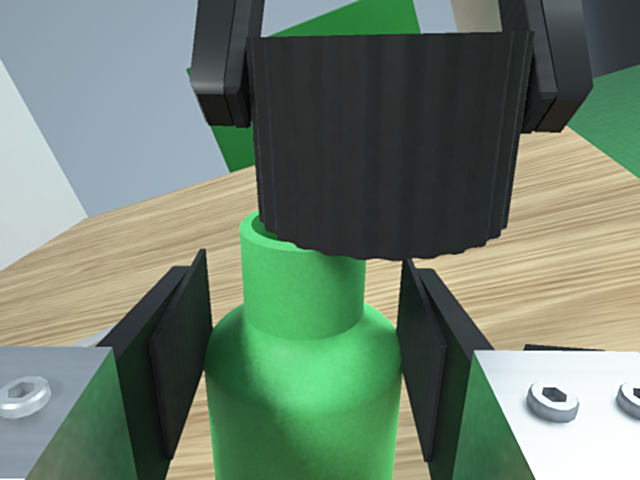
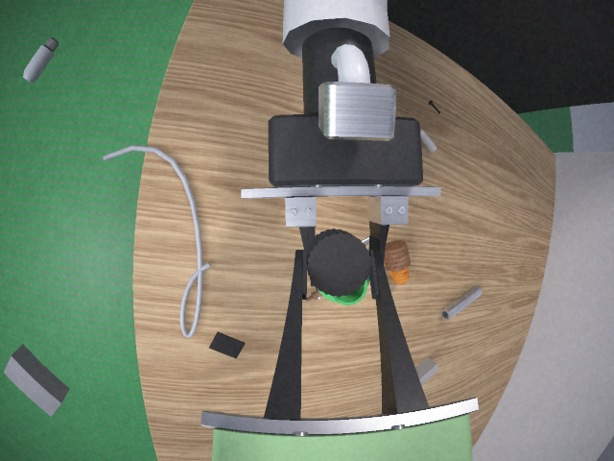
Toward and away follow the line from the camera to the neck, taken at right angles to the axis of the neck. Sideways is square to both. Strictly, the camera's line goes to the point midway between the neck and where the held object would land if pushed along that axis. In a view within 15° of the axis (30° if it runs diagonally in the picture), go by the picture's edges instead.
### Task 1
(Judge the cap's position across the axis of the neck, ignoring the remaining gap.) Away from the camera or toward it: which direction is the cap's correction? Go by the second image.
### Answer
Away from the camera.

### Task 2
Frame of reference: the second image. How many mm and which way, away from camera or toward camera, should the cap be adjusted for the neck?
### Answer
23.6 mm away from the camera.

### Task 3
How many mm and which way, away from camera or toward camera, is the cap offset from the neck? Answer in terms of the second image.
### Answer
23.6 mm toward the camera.
